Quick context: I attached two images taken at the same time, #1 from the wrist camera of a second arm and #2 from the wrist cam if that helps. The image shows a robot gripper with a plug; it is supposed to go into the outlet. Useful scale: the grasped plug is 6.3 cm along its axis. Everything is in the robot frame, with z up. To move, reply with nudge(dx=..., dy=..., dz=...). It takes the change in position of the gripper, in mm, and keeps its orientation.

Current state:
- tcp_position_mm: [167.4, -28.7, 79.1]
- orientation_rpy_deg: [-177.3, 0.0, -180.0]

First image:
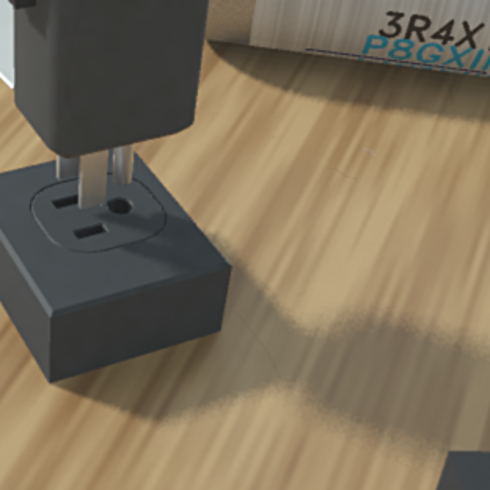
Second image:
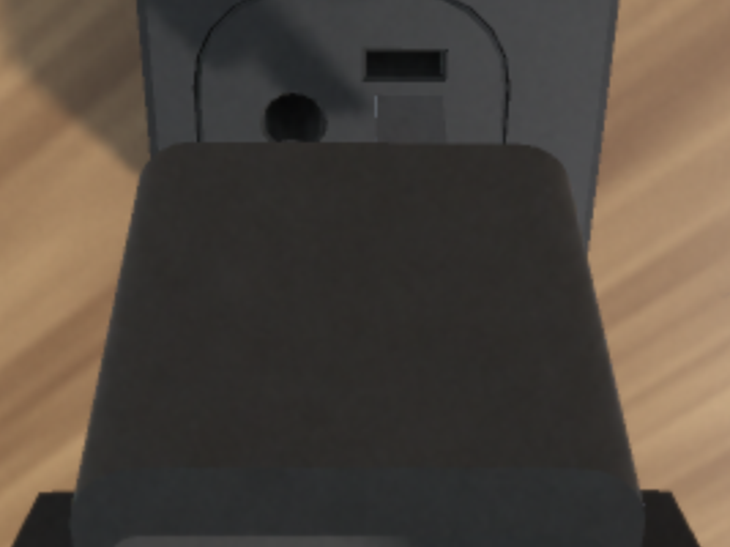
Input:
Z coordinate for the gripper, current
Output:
79.1

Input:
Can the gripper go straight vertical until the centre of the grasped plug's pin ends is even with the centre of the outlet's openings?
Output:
nudge(dx=0.0, dy=0.0, dz=-7.5)

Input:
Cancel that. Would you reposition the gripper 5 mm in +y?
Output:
nudge(dx=0.0, dy=5.0, dz=0.0)
